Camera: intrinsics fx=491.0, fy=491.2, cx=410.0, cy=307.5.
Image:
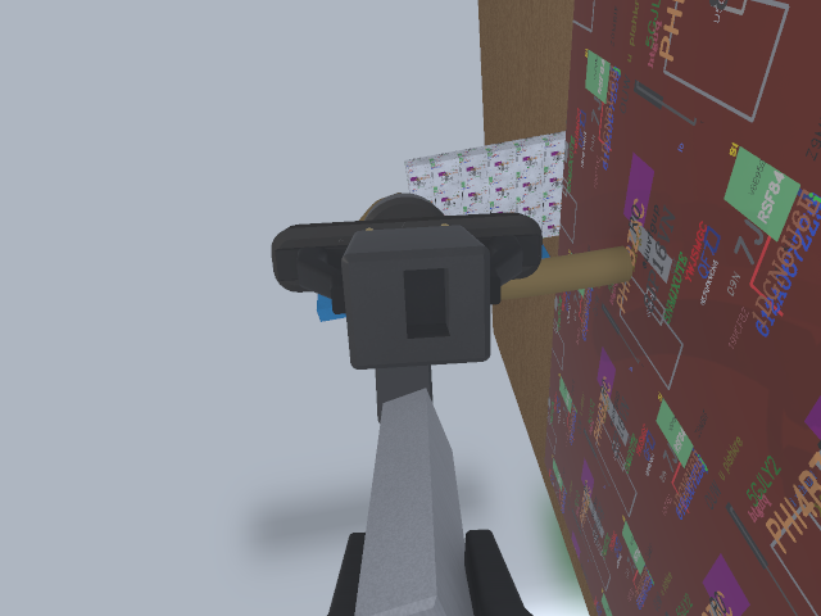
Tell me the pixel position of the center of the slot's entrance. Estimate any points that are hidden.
(427, 304)

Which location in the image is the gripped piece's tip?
(418, 425)

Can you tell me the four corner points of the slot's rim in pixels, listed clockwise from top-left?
(403, 270), (448, 267), (450, 336), (407, 338)

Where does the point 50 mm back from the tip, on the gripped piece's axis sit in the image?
(420, 565)

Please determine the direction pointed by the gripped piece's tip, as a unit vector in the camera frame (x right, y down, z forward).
[0.01, -0.27, 0.96]

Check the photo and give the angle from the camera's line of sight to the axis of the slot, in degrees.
16°

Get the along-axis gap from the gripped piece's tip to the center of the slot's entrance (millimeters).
19.1 mm

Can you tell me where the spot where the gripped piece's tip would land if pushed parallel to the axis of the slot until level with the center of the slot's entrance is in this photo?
(414, 394)

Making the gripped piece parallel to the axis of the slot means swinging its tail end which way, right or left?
right

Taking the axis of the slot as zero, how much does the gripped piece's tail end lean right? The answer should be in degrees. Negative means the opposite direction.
-3

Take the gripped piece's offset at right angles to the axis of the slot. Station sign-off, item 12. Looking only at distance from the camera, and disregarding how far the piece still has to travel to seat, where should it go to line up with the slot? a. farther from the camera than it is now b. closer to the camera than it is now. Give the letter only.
b

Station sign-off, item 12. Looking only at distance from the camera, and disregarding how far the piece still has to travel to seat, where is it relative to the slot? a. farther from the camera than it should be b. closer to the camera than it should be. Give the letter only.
a

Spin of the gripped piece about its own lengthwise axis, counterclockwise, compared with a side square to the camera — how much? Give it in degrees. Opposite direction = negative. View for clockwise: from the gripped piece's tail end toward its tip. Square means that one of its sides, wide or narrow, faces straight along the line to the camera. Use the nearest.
21

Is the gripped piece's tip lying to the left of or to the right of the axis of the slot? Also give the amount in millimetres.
left, 8.4 mm

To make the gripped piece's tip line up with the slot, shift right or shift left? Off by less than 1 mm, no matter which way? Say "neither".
right

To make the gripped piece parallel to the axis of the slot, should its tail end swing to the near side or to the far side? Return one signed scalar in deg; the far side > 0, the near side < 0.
1

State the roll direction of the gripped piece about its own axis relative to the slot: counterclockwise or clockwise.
counterclockwise

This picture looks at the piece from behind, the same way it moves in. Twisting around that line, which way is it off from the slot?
Counterclockwise.

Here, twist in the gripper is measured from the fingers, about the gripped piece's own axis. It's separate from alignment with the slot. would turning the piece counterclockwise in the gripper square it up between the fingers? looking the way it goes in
no
